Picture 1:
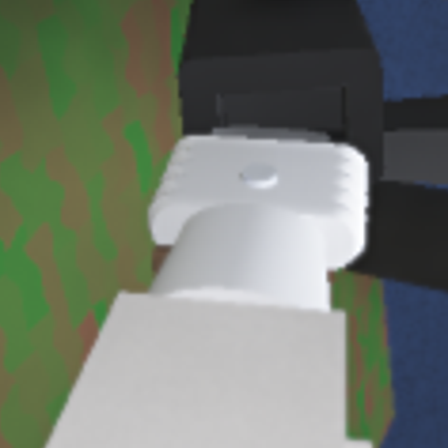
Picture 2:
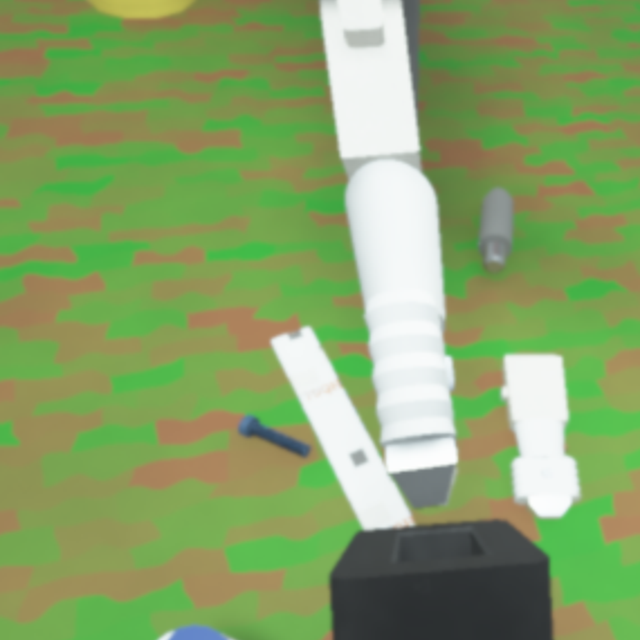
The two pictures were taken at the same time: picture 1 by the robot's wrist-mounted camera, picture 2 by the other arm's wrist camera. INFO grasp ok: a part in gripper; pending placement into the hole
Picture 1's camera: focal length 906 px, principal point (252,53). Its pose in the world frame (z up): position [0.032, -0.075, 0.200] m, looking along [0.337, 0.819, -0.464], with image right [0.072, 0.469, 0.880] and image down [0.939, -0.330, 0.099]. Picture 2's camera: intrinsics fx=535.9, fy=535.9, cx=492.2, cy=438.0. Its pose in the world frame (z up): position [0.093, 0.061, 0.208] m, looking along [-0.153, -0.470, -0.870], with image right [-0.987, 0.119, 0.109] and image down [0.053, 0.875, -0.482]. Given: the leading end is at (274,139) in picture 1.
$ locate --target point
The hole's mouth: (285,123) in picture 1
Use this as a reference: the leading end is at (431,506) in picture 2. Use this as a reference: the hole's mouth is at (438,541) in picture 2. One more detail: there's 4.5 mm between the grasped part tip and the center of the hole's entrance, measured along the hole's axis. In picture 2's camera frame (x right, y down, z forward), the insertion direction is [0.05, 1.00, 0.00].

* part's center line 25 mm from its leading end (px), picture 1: (252,238)
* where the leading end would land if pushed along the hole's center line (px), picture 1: (273,127)
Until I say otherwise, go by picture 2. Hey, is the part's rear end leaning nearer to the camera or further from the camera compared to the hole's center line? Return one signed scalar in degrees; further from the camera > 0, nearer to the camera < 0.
8
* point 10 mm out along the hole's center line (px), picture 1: (287,151)
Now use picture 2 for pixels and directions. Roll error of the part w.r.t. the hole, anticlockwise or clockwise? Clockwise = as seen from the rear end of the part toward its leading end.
clockwise
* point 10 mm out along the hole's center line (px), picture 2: (434,465)
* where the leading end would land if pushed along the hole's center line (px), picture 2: (433,539)
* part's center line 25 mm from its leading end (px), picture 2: (408,327)
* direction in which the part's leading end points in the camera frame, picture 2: [0.14, 0.98, -0.13]
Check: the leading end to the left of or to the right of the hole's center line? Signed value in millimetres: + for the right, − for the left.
-0.7
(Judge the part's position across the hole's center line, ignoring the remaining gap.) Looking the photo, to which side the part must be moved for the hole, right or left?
Right
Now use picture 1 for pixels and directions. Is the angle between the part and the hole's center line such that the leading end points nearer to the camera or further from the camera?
nearer
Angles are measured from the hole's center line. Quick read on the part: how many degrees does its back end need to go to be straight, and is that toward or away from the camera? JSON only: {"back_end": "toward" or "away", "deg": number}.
{"back_end": "toward", "deg": 4}
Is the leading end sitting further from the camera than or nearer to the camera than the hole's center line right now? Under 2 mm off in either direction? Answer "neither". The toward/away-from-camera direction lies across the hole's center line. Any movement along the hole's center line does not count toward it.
neither
